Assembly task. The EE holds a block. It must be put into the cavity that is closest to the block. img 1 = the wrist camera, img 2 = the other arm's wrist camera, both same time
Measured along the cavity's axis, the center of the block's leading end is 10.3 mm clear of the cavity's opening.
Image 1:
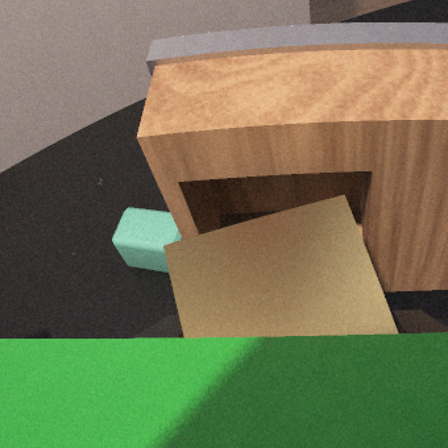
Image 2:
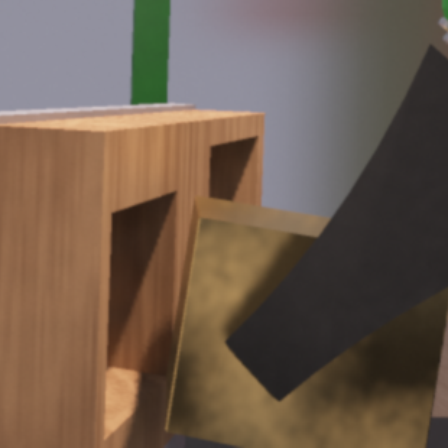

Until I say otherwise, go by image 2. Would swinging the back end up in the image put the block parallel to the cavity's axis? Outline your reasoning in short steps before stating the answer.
Leading end at (181, 301)
30 mm back along its center line: (319, 326)
If it were straight, that would be at (321, 319)
The difference has a component of 7.4 px down in the image
At about 4.8 px/mm, that's 7.4 / 4.8 = 1.5 mm
Its back end leans asin(1.5 / 30) = 3° that way, so its leading end points up in the image
So: Yes

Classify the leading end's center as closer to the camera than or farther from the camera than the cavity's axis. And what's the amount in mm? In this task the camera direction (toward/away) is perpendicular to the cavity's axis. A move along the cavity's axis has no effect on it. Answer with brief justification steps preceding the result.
Image 2: leading end at (181, 301), cavity at (144, 303)
Image 1: leading end at (261, 257), cavity at (282, 229)
Let g be the gap along the axis, d the offset away from image 2's camera, and s the offset downward in image 2
s ≈ -1.4 mm
In image 2 it looks 8.1 mm out along the axis: 0.95 g + 0.3 d = 8.1
In image 1 it looks -5.6 mm across the axis (right is positive): 0.99 d - 0.14 s = -5.6
Solving: g = 10.4 mm, d = -5.9 mm
So: 5.9 mm closer

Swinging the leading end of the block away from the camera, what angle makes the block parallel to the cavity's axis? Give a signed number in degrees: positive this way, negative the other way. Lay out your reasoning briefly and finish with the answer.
If it were straight, the block would be seen about 75° from end-on
It's seen about 92° from end-on
Its back end leans 92 - 75 = 17° farther from the camera, so its leading end points closer to the camera
So: 17

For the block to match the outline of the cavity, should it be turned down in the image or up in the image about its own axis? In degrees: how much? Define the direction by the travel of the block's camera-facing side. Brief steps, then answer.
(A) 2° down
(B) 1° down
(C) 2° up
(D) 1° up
Across its leading end, its midline runs from (166, 397) to (196, 205)
Matched to the cavity, that would run from (166, 396) to (196, 205)
So it's rolled about 2° up in the image
So: A
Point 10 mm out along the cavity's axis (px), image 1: (282, 260)
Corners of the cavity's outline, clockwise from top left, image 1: (177, 182), (372, 171), (365, 268), (216, 274)
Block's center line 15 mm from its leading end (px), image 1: (277, 308)
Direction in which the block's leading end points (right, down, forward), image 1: [-0.30, -0.90, 0.32]
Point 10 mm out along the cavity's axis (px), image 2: (186, 308)
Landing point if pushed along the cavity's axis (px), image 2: (136, 295)
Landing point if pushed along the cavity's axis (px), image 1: (262, 225)
